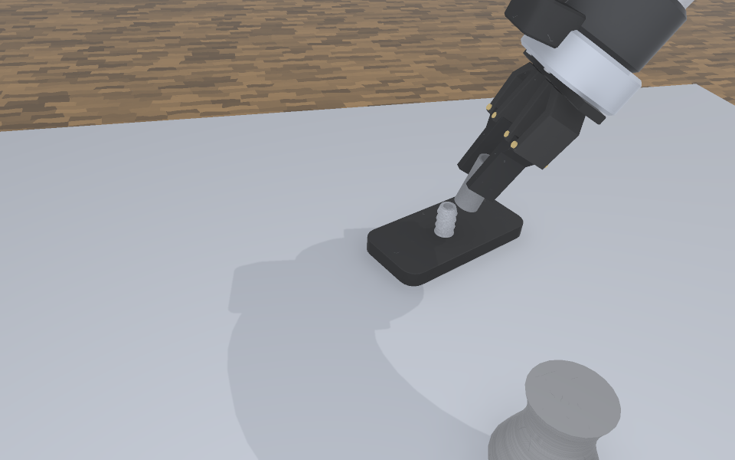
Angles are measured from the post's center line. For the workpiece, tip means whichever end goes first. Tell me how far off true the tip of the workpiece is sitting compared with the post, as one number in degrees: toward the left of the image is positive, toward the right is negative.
17°
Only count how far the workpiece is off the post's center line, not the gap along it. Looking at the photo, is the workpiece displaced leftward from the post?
No
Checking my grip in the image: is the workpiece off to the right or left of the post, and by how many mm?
Right, 13 mm
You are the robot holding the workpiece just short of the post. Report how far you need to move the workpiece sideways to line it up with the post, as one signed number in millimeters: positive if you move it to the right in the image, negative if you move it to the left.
-13 mm
